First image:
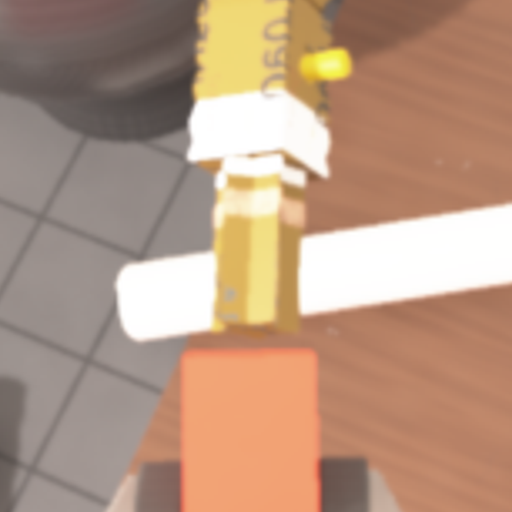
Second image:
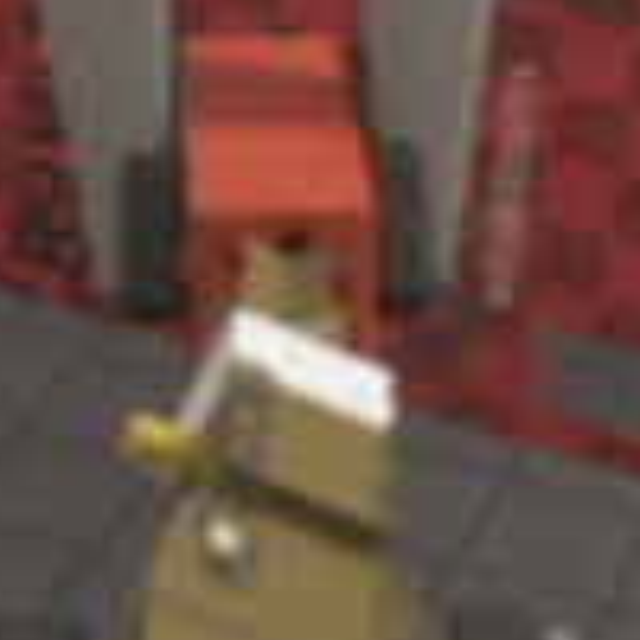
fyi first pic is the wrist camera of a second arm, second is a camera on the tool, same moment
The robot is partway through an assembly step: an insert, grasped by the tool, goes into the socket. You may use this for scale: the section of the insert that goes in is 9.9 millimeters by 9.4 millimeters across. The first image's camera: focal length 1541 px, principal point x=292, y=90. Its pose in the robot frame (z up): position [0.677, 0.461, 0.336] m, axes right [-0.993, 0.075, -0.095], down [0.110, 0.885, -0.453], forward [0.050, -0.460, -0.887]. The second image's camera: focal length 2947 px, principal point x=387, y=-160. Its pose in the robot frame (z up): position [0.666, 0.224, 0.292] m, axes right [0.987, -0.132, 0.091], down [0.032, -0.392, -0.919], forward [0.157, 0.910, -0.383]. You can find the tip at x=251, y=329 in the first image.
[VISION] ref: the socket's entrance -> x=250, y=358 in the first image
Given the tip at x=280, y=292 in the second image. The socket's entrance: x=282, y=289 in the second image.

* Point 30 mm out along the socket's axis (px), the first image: x=246, y=89
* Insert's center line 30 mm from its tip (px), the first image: x=264, y=70
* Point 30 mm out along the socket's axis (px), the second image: x=302, y=453
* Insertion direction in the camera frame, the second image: [-0.08, -0.20, 0.98]
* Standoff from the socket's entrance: 3 mm
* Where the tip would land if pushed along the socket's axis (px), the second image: x=279, y=278
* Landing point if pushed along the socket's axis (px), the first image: x=252, y=357

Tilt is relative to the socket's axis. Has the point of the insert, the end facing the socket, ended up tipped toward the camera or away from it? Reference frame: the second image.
Toward the camera

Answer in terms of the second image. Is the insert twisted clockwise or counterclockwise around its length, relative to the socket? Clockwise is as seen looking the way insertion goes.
Clockwise

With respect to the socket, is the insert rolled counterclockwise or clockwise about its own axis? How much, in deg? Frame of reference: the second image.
Clockwise, 27 degrees

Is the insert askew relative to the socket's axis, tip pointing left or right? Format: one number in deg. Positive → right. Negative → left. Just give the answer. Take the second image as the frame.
4

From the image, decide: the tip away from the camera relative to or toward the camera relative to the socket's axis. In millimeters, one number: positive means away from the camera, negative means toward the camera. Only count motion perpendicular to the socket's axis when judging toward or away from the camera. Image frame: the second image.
-1

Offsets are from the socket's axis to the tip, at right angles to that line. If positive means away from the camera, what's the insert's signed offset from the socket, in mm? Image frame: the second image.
-1 mm
